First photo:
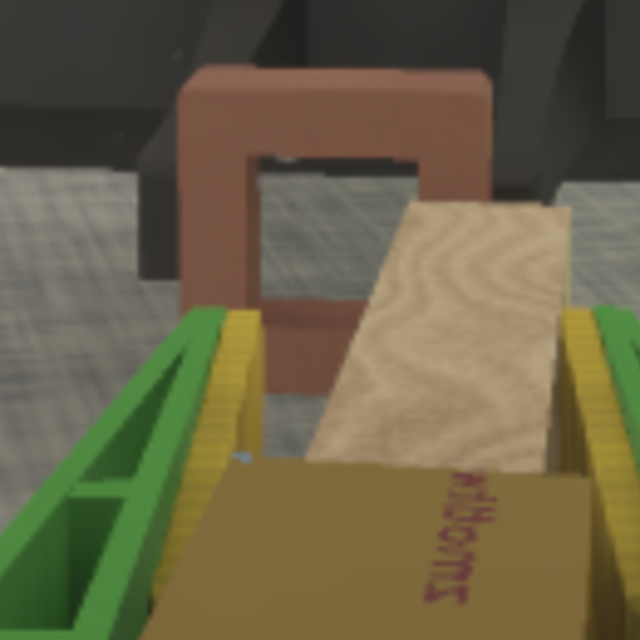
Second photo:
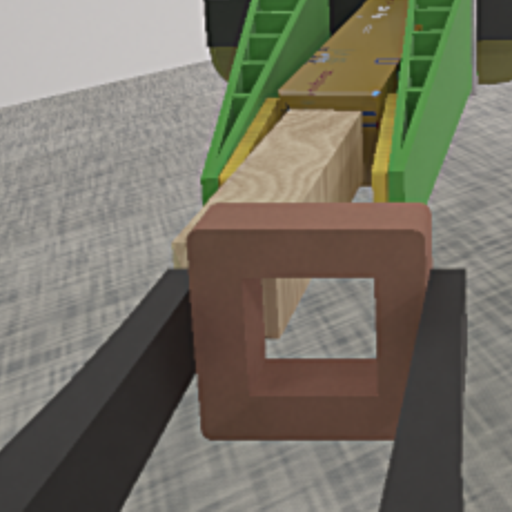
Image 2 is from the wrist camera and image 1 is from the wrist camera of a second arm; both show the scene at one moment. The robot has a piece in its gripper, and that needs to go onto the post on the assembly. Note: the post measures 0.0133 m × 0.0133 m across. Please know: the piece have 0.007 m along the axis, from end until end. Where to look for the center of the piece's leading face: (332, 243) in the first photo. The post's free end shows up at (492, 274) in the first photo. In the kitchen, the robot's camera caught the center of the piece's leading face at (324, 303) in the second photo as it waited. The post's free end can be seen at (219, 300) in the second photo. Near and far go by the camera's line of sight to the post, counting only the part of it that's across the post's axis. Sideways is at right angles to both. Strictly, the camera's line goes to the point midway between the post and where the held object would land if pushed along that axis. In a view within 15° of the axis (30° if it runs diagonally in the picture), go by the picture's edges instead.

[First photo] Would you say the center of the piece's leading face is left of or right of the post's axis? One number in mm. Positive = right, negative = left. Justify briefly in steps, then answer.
Leading end at (332, 243), post at (492, 274)
Gap along the axis ≈ 2.0 mm
Pushed straight on, it lands at (328, 252)
Its miss has a component of 162.4 px left
Scale that way ≈ 11.99 px/mm
Offset = 162.4 / 11.99 = 13.5 mm
Answer: -13.5

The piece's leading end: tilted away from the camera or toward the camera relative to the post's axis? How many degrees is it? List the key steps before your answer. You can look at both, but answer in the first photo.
Leading end at (332, 243)
10 mm back along its center line: (347, 205)
If it were straight, that would be at (351, 205)
The difference has a component of 1.6 px away from the camera
At about 10.58 px/mm, that's 1.6 / 10.58 = 0.2 mm
Its back end leans asin(0.2 / 10) = 1° that way, so its leading end points toward the camera
Answer: 1 degree toward

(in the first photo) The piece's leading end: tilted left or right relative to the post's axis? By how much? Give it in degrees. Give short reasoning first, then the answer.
Leading end at (332, 243)
10 mm back along its center line: (347, 205)
If it were straight, that would be at (351, 205)
The difference has a component of 4.6 px left
At about 10.91 px/mm, that's 4.6 / 10.91 = 0.4 mm
Its back end leans asin(0.4 / 10) = 2° that way, so its leading end points right
Answer: 2 degrees right
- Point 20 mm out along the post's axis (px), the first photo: (510, 196)
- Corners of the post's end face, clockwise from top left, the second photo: (180, 265), (253, 267), (257, 334), (186, 332)
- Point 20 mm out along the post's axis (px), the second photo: (141, 413)
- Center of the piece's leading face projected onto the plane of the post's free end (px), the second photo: (328, 294)

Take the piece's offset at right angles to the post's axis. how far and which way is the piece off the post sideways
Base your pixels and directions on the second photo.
11.4 mm right

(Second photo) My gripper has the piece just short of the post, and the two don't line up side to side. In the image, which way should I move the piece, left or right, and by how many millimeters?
Left, 11.4 mm
